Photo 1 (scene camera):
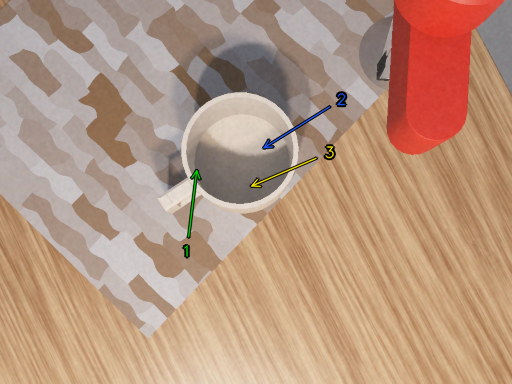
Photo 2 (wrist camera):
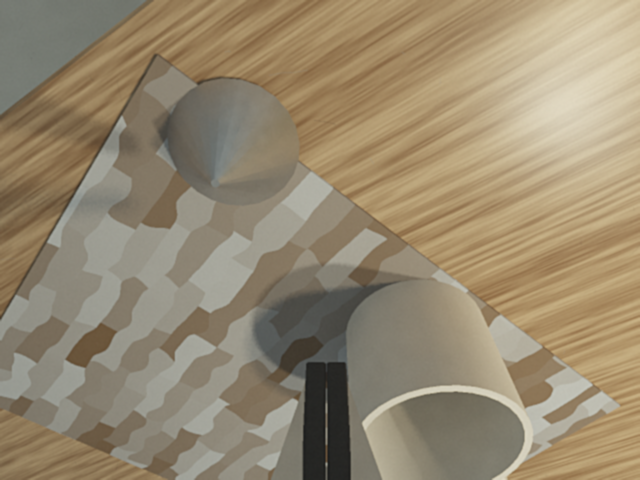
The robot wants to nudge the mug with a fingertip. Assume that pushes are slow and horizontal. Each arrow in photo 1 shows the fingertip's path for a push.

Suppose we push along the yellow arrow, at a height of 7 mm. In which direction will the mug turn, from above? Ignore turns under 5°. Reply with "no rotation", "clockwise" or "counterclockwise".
clockwise
